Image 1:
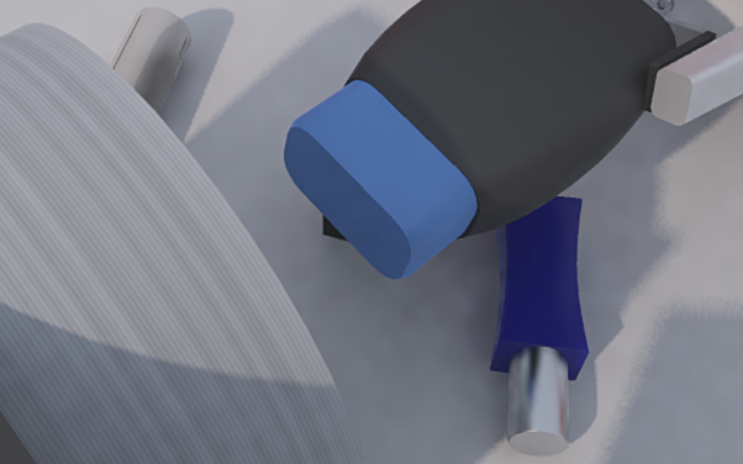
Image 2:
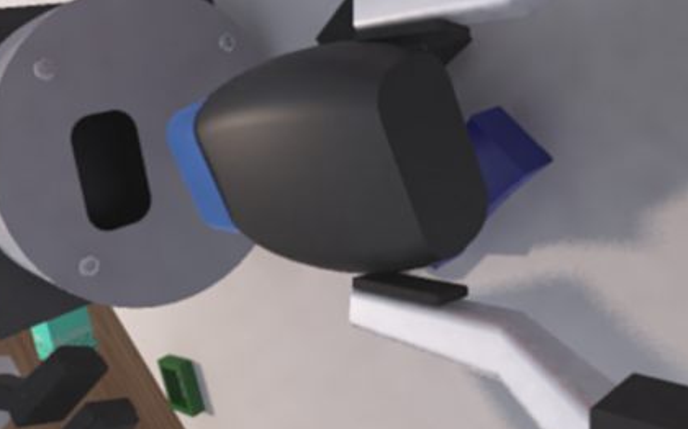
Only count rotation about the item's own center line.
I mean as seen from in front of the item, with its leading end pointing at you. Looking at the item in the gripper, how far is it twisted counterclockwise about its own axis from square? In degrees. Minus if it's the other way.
-26

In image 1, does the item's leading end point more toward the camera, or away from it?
Toward
